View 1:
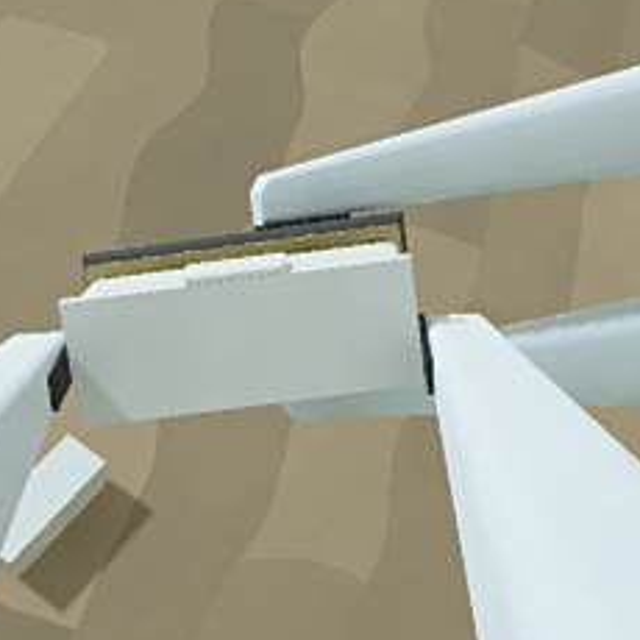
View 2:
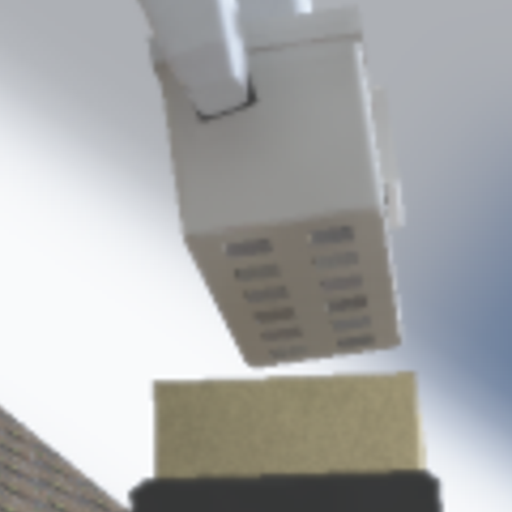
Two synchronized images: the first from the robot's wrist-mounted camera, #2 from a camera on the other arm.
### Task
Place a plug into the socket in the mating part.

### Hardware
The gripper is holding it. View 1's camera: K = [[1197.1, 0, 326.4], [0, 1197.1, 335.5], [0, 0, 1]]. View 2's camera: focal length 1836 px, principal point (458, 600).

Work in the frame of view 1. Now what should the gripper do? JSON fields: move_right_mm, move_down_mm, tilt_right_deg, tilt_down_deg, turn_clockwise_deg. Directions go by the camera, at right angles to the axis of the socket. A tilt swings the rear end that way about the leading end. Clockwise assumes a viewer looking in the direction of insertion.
{"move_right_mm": -0.2, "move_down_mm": 0.2, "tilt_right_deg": 2, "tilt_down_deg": -7, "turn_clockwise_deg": 0}
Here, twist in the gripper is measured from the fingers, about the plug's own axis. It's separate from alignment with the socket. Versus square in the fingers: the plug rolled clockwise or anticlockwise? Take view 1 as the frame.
Anticlockwise
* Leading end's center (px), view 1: (251, 317)
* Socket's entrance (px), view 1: (251, 312)
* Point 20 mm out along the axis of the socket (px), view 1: (247, 326)
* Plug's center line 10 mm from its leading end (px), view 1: (246, 334)
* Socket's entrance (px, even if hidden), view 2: (309, 423)
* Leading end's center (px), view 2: (307, 299)
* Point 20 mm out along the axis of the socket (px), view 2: (302, 178)
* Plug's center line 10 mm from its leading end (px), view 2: (290, 181)
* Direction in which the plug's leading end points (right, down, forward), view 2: [0.15, 0.98, -0.11]
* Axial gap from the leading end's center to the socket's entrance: 10.0 mm
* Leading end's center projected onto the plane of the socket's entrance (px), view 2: (311, 423)
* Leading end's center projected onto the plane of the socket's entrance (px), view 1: (253, 310)
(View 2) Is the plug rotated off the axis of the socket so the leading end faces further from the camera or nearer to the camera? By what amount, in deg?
Nearer, 4°
